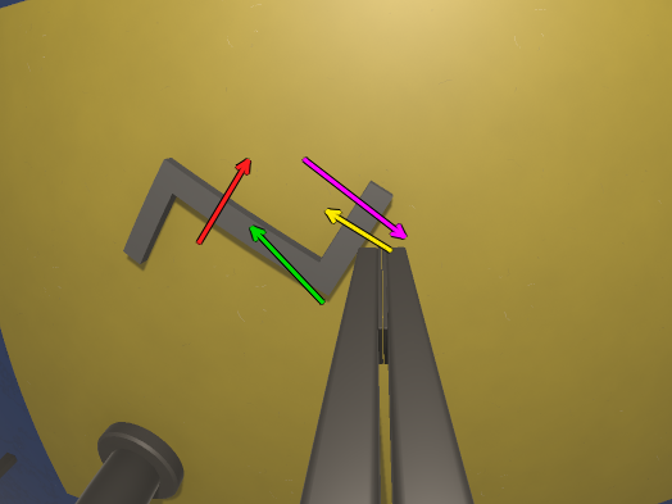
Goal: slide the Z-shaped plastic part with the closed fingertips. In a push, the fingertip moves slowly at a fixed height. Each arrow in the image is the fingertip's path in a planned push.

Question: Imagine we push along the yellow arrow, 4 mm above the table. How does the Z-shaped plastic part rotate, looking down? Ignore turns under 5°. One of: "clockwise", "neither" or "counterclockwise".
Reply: counterclockwise
